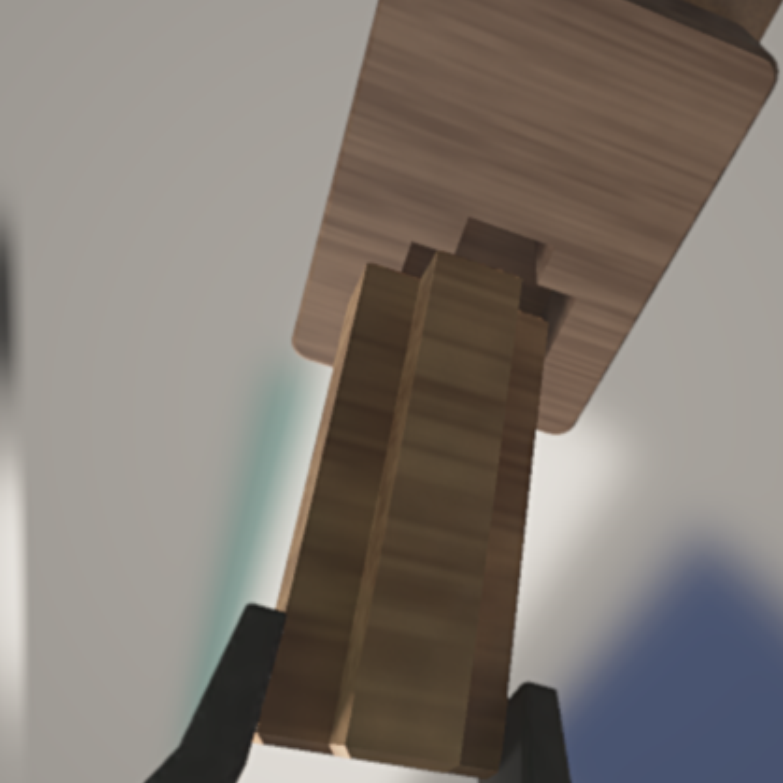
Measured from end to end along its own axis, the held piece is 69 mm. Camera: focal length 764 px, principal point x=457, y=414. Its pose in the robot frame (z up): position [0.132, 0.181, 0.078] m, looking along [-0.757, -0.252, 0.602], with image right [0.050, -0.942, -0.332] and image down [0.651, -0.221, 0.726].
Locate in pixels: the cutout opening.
x=480, y=306

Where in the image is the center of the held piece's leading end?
x=447, y=307

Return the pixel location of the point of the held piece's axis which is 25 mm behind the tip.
x=423, y=445

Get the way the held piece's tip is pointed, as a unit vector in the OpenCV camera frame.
[0.14, -0.90, 0.42]

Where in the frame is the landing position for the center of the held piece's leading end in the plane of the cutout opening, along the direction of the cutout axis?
x=455, y=237

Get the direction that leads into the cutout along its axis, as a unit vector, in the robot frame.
[-0.99, -0.10, 0.00]

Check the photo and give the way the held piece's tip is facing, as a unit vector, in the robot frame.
[-0.89, -0.04, -0.45]

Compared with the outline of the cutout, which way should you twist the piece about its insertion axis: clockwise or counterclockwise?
Twist it counterclockwise.

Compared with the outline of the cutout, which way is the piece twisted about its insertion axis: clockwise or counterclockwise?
It's twisted clockwise.

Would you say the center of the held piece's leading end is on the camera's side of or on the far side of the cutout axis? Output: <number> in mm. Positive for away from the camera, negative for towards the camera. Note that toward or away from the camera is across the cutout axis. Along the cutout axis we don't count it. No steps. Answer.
-14.8

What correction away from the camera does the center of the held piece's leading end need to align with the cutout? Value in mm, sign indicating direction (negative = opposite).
14.8

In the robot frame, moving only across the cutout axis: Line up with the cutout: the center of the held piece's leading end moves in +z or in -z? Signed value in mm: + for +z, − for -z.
12.6

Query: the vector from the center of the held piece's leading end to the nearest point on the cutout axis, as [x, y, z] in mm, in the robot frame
[1.0, -9.7, 12.6]

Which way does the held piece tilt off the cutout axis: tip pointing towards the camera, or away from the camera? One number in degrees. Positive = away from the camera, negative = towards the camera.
-26

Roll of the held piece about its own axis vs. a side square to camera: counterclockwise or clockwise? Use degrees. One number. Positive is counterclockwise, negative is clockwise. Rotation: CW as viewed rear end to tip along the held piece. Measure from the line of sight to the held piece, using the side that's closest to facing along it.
-14

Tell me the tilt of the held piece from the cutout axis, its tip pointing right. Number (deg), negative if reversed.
4

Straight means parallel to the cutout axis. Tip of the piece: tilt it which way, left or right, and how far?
4° to the left
